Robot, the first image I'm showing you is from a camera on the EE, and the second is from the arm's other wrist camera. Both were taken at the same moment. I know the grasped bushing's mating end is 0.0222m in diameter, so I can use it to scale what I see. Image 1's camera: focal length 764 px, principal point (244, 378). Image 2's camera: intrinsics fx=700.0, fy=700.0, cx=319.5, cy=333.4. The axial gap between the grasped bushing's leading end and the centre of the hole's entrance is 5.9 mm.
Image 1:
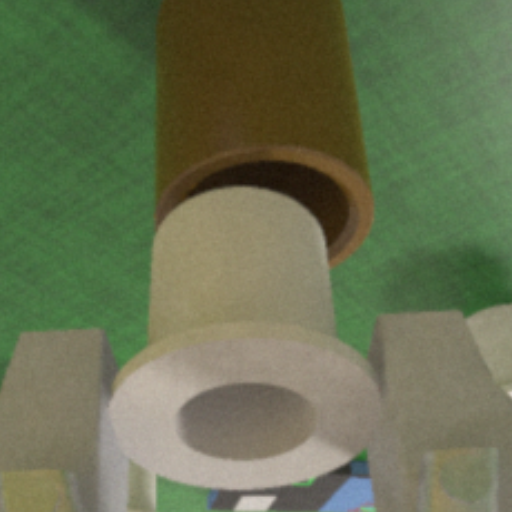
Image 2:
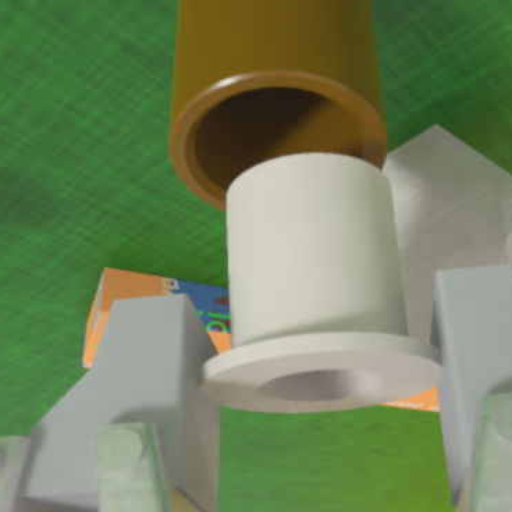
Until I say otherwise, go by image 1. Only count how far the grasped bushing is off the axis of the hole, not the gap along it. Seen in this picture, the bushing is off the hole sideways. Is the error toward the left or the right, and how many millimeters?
Toward the left, 4 mm
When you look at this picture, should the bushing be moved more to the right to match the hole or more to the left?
right
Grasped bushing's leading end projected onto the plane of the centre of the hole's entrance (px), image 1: (237, 219)
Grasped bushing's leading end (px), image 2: (309, 199)
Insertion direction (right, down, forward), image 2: [-0.05, -0.89, 0.46]
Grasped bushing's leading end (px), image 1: (239, 255)
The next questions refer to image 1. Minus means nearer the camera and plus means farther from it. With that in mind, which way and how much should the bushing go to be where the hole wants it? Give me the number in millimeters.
+2 mm
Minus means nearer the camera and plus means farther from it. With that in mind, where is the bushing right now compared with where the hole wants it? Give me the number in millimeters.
-2 mm
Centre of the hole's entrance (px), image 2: (279, 158)
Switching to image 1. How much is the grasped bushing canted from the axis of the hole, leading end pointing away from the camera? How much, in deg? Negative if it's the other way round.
9
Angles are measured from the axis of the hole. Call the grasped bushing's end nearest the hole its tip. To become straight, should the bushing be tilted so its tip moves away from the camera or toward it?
It should be tilted so its tip moves toward the camera.
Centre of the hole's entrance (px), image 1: (264, 227)
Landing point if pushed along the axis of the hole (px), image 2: (307, 165)
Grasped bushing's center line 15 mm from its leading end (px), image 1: (242, 346)
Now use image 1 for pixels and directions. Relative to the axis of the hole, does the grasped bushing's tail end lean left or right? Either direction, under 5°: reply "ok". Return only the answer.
ok
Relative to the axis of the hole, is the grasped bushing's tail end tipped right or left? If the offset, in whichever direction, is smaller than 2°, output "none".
none
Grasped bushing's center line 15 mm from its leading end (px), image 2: (316, 303)
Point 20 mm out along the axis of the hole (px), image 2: (282, 284)
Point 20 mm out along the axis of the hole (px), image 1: (273, 357)
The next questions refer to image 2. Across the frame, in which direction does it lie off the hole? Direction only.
right
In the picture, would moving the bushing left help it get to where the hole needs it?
Yes
